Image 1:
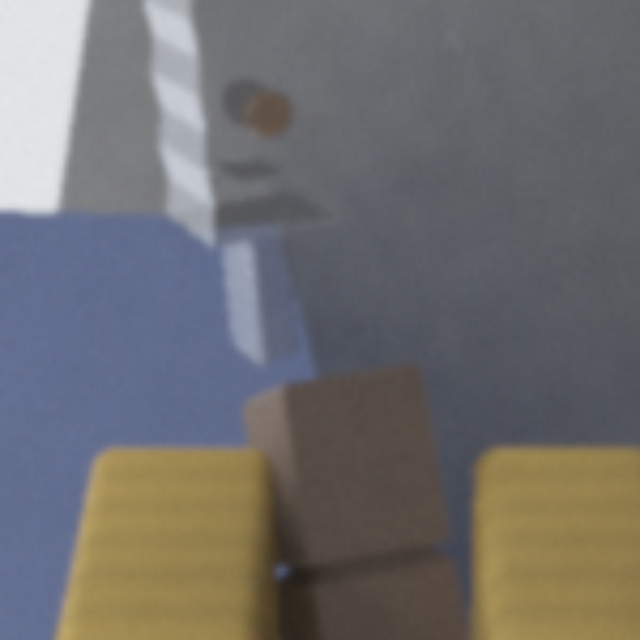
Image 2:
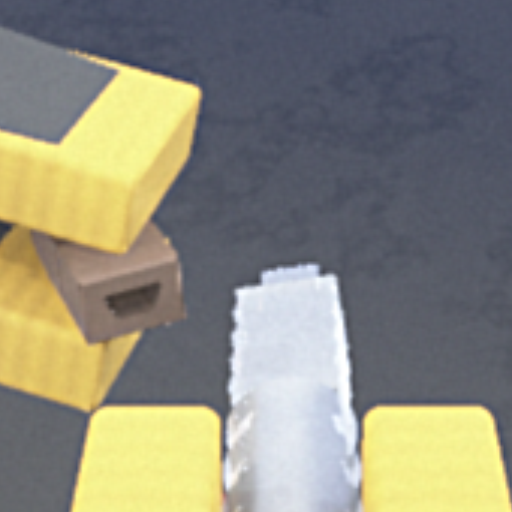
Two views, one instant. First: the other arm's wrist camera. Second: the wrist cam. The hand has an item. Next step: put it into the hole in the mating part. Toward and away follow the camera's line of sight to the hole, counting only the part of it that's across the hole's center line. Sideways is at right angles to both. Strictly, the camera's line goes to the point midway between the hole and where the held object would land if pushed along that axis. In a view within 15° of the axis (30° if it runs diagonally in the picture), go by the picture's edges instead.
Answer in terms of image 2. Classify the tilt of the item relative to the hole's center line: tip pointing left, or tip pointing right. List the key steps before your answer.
Tip at (291, 279)
30 mm back along its center line: (291, 444)
If it were straight, that would be at (421, 425)
The difference has a component of 113.6 px left
At about 11.67 px/mm, that's 113.6 / 11.67 = 9.7 mm
Its rear end leans asin(9.7 / 30) = 19° that way, so its tip points right
Answer: right
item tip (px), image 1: (267, 349)
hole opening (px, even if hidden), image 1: (328, 381)
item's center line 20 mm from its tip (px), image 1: (235, 25)
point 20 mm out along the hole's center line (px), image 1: (267, 22)
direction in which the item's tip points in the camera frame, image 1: [0.09, 0.98, 0.18]
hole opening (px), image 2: (134, 302)
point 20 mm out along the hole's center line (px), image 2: (197, 397)
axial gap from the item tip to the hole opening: 3.4 mm
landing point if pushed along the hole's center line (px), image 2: (279, 266)
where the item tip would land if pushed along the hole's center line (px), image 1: (276, 404)
